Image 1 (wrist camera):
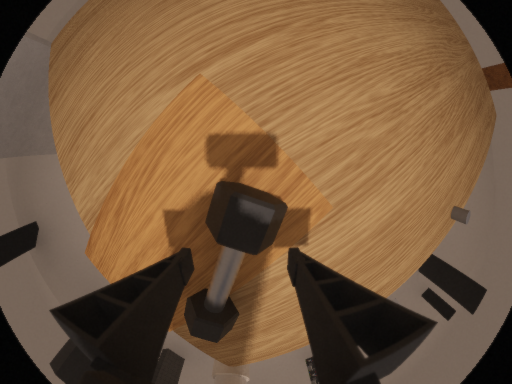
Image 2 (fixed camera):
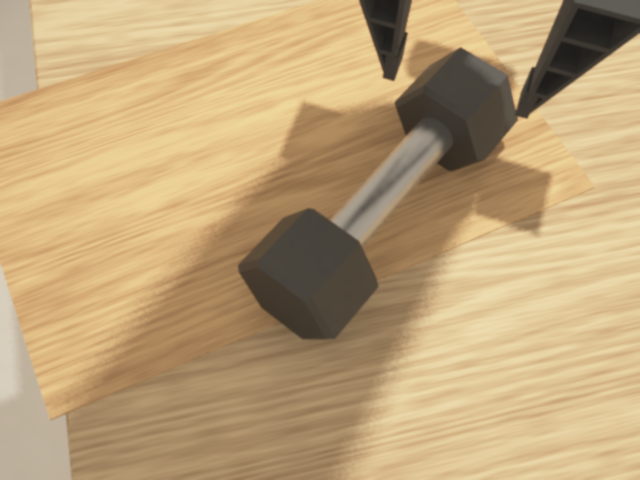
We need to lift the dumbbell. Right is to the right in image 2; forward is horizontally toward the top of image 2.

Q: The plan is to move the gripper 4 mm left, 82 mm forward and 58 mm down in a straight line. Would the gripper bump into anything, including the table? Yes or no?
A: Yes
